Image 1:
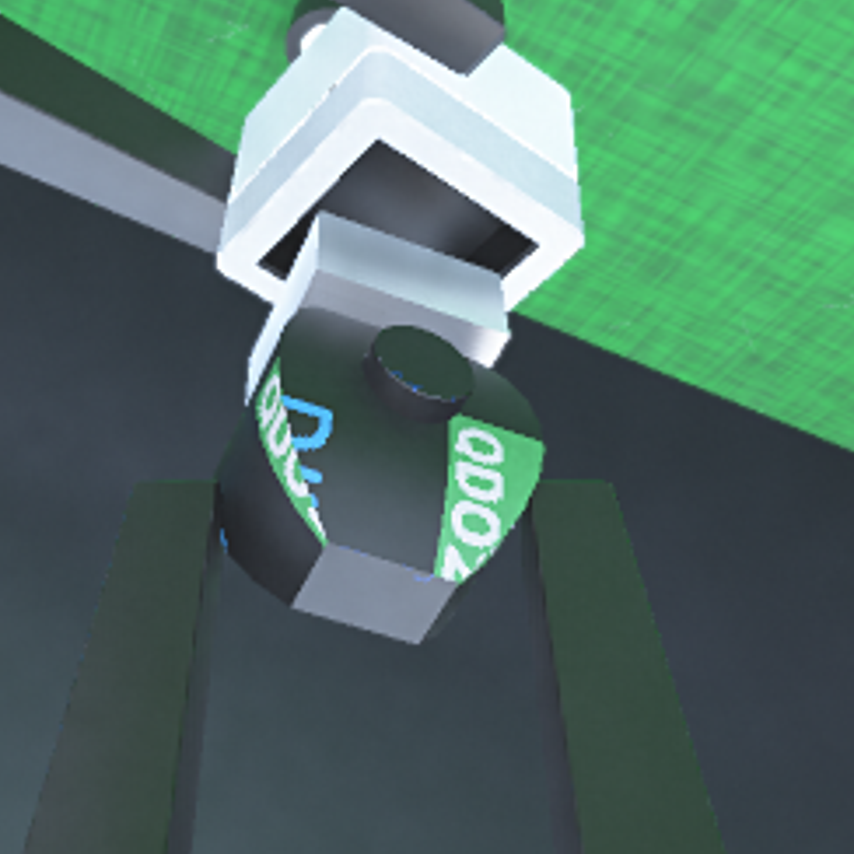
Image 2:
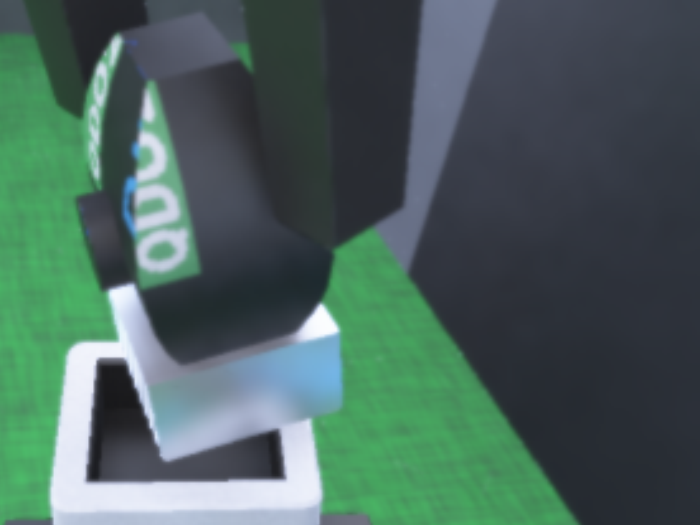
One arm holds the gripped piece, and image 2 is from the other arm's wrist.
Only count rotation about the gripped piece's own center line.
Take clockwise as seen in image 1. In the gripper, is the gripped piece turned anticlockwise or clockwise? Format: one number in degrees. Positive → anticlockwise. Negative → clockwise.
-23
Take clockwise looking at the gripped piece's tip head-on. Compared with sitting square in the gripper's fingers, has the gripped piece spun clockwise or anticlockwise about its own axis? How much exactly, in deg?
23° anticlockwise
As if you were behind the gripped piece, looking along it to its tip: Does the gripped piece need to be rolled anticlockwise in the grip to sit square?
Yes
